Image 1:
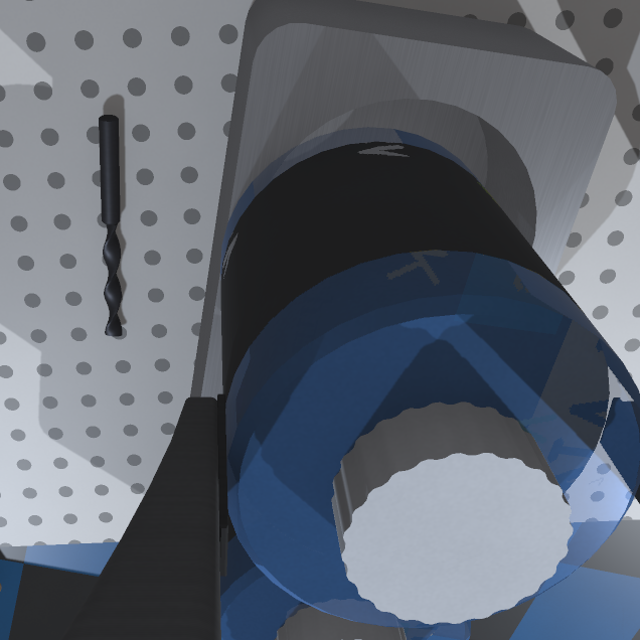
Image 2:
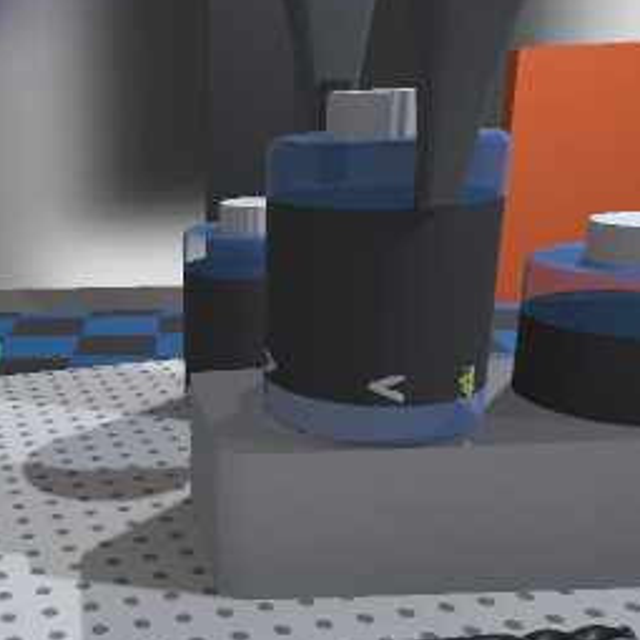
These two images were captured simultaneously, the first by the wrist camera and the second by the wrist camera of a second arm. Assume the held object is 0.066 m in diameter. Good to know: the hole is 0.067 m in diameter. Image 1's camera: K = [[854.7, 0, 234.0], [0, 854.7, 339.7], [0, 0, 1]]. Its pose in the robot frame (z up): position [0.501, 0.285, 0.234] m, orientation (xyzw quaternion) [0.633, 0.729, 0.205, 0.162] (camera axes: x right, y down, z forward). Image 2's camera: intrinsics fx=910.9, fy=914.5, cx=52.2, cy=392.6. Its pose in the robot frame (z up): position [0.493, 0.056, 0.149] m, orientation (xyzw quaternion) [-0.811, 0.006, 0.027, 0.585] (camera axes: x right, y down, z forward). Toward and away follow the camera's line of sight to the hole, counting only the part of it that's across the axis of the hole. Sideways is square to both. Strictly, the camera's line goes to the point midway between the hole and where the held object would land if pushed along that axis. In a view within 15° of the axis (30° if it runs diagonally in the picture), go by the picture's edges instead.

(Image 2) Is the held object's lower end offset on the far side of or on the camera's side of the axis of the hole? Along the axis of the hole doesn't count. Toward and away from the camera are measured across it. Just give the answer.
camera's side
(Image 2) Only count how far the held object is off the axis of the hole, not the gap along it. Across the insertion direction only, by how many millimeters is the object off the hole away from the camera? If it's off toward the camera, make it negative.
-5.6 mm
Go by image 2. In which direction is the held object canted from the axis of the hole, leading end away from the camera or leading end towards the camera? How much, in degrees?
0°
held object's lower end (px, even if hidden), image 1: (357, 260)
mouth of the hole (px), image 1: (394, 240)
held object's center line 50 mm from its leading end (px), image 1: (396, 371)
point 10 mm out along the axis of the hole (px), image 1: (402, 257)
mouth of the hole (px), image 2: (341, 403)
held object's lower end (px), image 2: (368, 410)
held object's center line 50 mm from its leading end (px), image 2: (377, 253)
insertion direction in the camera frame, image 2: [0.05, 0.95, 0.31]
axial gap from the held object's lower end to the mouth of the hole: 0.2 mm
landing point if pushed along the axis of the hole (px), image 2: (368, 410)
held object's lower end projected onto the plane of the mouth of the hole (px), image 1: (357, 260)
